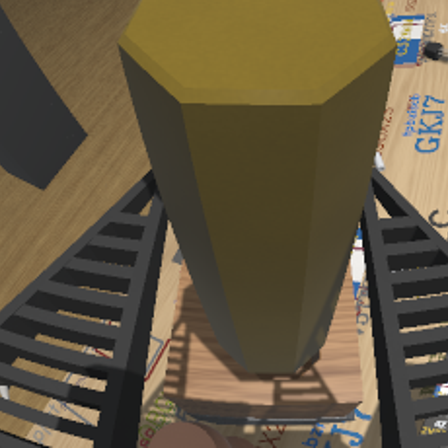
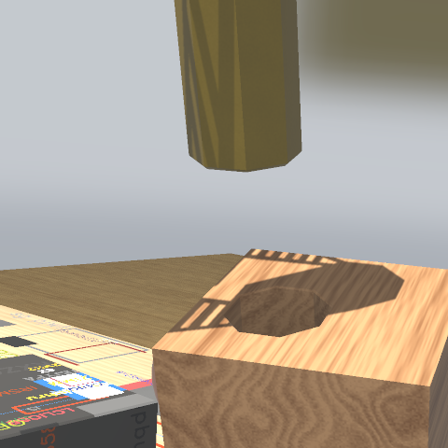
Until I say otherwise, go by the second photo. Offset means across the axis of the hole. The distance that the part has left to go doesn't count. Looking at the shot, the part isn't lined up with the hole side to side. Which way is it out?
Left

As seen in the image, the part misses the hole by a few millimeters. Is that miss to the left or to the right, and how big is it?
To the left, 8 mm

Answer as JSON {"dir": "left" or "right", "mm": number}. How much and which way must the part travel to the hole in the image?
{"dir": "right", "mm": 8}

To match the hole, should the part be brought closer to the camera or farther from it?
Closer

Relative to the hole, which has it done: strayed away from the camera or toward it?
away

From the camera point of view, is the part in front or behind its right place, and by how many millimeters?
Behind, 6 mm
